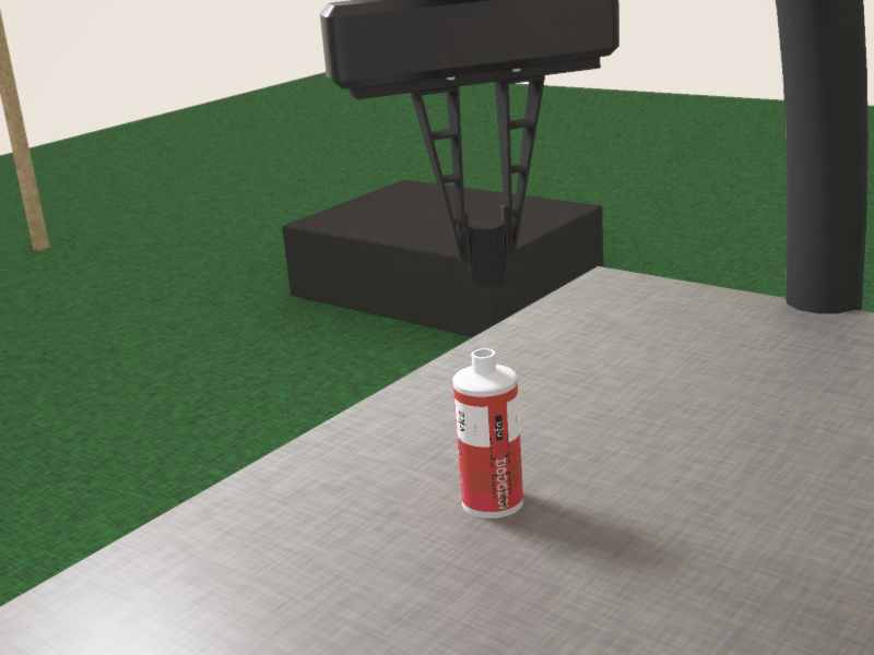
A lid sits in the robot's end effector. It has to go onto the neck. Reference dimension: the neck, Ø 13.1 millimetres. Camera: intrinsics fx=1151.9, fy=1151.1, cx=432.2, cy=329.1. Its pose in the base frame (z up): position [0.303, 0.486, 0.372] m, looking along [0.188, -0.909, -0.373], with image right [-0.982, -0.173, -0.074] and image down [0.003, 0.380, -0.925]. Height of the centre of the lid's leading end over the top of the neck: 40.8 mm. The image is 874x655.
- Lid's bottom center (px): (488, 281)
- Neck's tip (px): (483, 353)
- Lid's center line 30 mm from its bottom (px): (485, 227)
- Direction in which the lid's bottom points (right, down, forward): [0.07, 0.93, 0.37]
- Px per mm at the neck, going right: 1.8
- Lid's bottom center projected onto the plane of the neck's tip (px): (492, 351)

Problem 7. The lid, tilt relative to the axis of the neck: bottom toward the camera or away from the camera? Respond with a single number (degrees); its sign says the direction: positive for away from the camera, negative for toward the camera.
0

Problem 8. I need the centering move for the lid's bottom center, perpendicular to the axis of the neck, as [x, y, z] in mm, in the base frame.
[4.7, 2.6, 0.0]

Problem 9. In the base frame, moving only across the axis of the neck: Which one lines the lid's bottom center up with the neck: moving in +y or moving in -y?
+y

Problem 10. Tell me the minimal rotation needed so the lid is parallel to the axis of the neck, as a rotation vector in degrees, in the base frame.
[0, 0, 0]

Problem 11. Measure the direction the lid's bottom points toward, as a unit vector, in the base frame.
[0.00, 0.00, -1.00]
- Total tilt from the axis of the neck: 0 degrees
